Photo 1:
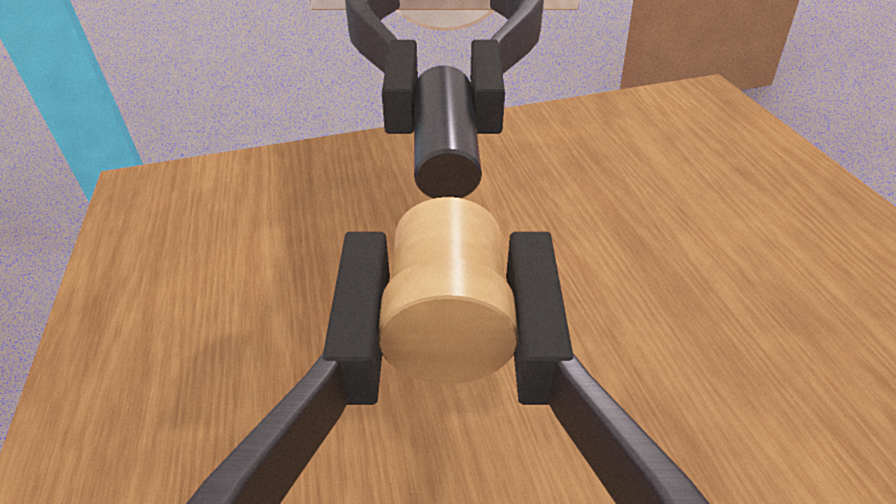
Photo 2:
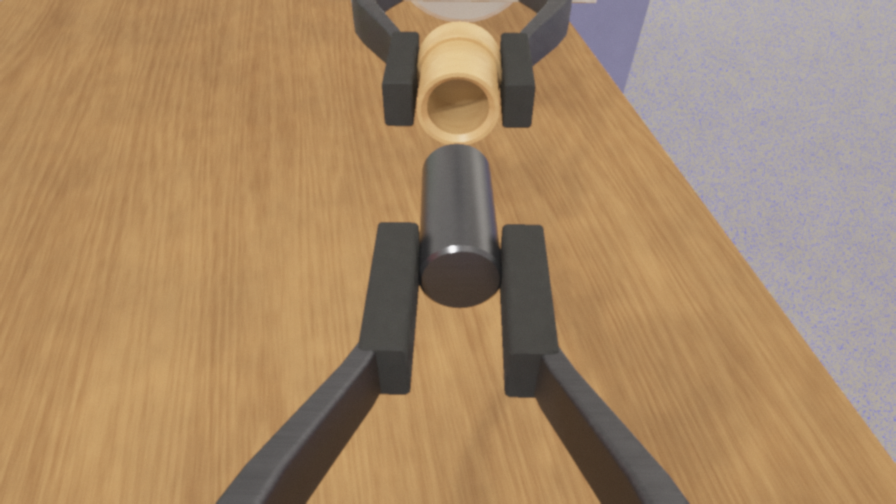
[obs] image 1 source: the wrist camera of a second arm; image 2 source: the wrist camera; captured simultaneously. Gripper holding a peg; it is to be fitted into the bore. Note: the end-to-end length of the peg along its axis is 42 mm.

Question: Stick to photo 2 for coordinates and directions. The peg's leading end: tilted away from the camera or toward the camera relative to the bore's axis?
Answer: Away
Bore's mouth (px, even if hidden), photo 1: (447, 238)
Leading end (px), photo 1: (448, 177)
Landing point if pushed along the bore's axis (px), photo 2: (457, 117)
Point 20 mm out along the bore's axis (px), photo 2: (456, 150)
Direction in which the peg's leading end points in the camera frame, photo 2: [-0.01, -0.65, 0.76]
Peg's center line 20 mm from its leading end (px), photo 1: (445, 132)
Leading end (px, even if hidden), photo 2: (456, 172)
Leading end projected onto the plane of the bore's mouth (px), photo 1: (448, 246)
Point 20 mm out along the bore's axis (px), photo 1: (447, 186)

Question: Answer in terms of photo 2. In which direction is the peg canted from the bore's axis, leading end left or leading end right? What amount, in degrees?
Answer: Left, 2°

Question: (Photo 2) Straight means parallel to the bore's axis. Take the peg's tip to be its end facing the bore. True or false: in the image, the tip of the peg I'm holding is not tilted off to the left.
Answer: False
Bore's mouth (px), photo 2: (457, 110)

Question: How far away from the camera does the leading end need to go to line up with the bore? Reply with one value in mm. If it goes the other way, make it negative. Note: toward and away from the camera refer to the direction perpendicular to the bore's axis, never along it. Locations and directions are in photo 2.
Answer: -2.3

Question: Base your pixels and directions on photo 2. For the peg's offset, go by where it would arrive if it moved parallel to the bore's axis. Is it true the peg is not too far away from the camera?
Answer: No
